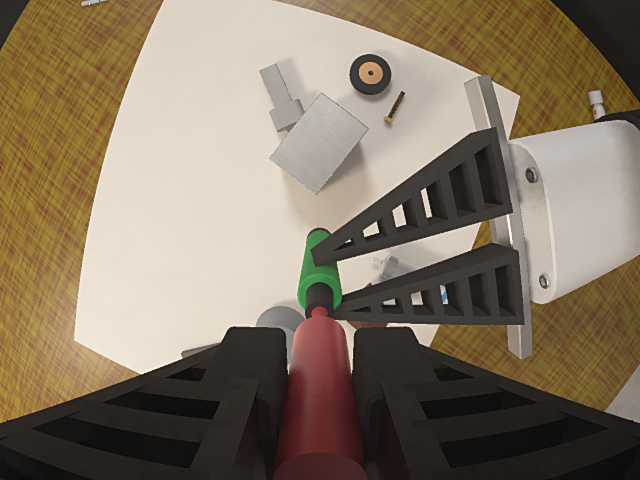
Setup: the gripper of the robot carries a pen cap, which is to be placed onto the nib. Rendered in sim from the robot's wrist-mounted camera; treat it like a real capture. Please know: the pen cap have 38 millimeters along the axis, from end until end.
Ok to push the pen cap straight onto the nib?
Yes. It's lined up and straight, so slide it straight on.
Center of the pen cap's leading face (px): (320, 339)
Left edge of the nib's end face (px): (314, 329)
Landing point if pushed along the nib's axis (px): (320, 329)
